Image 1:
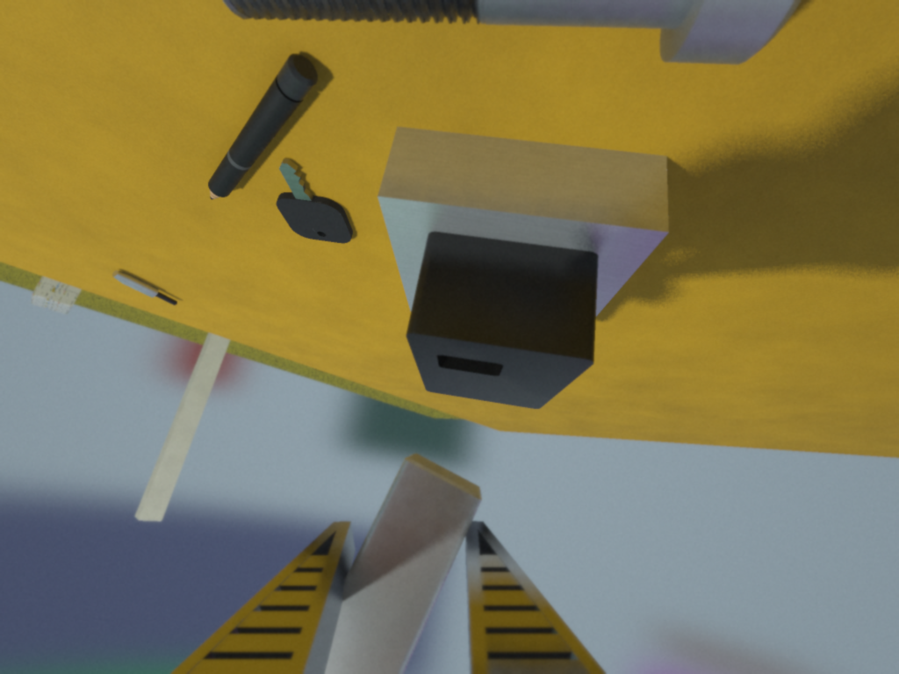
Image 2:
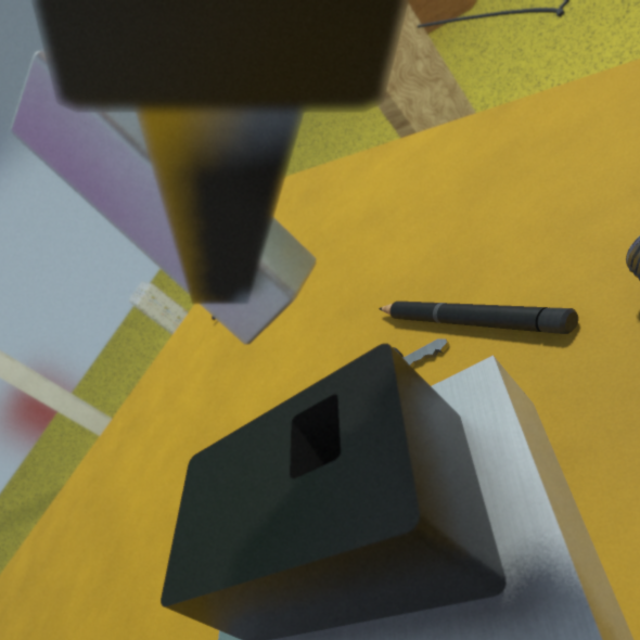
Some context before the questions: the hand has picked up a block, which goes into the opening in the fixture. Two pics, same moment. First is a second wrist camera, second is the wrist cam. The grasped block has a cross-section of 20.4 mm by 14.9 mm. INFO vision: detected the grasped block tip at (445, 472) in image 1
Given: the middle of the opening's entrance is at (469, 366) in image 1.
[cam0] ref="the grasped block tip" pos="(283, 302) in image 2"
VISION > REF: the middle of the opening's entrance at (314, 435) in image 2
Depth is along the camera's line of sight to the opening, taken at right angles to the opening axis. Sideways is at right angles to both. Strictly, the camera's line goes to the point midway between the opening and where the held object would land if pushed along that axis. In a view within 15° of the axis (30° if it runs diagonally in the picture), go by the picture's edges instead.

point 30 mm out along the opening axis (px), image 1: (454, 460)
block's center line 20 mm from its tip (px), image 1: (409, 550)
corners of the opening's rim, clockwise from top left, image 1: (436, 354), (504, 364), (499, 376), (438, 367)
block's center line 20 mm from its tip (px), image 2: (207, 231)
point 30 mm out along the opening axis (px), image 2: (227, 369)
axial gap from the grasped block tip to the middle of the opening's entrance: 34 mm
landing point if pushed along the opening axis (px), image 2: (383, 394)
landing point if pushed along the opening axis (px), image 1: (466, 345)

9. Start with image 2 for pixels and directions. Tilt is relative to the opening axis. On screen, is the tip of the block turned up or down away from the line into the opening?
down

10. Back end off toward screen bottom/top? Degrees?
Toward screen top, 2°

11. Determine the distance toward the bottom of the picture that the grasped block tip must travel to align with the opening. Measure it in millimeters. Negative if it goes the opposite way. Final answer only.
18

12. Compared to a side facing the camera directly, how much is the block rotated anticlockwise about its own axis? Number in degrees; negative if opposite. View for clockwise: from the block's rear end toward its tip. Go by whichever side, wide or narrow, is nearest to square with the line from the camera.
-26

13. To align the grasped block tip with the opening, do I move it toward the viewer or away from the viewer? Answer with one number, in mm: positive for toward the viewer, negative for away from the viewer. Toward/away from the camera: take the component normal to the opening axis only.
-10

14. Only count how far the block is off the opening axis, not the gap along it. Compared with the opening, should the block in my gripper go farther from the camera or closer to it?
It should go farther from the camera.

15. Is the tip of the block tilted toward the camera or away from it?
toward

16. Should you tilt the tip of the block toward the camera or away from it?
away

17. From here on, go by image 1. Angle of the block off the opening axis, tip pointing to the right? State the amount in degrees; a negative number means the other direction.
17

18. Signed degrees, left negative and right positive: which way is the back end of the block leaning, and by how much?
-17°
